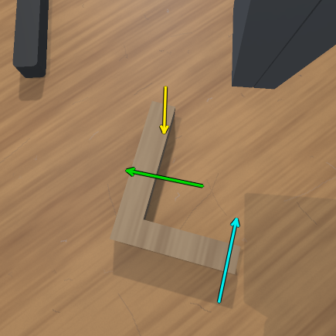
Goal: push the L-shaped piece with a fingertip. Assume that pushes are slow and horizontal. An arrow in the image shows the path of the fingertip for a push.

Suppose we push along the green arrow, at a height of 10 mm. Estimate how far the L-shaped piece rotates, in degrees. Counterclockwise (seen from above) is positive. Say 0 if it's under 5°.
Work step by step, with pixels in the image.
The push goes from (202, 186) to (127, 170).
In the image, it goes mostly left.
The center of mass is at (161, 199).
The push's line passes above the center of mass.
Pushing left, above the center of mass, turns it counterclockwise.
Answer: 15
